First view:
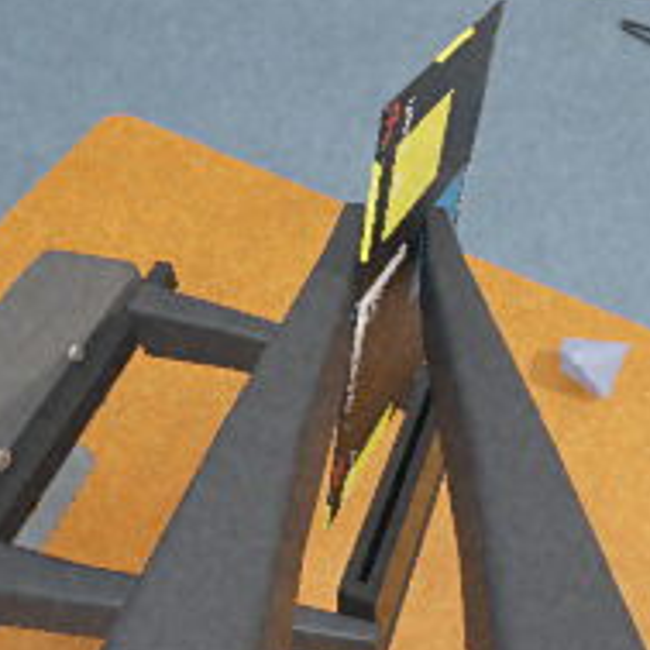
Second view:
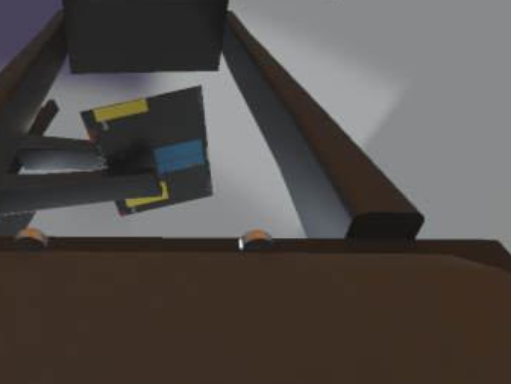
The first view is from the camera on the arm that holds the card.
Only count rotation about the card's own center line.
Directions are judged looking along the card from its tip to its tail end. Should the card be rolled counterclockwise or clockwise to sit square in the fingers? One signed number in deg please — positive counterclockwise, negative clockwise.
-21.0
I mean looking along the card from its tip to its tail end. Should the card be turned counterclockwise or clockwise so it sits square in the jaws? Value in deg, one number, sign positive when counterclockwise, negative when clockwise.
-21.0
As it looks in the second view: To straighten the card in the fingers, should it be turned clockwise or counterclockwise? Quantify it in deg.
Clockwise, 21.0 degrees
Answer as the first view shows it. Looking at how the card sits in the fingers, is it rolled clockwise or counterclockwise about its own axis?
Clockwise
